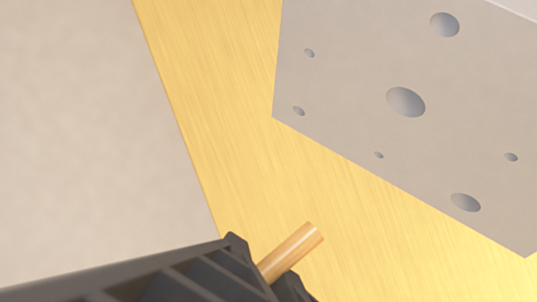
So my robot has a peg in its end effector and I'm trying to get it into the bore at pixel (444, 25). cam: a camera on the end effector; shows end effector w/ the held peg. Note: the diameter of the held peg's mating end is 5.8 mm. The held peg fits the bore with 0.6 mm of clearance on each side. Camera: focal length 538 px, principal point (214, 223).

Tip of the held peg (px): (315, 230)
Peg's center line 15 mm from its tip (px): (265, 272)
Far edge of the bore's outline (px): (438, 34)
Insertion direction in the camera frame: [0.57, -0.78, 0.26]
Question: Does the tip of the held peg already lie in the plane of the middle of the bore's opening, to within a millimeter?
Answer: No
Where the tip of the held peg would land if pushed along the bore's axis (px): (425, 65)
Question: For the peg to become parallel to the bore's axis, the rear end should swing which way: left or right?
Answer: Right
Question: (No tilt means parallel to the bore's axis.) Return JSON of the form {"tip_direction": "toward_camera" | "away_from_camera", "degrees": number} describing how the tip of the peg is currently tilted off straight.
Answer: {"tip_direction": "toward_camera", "degrees": 10}
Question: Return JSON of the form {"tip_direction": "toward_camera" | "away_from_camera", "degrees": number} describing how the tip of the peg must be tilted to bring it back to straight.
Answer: {"tip_direction": "away_from_camera", "degrees": 10}
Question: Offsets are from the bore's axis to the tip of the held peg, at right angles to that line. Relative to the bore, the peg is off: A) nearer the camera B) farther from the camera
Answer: B
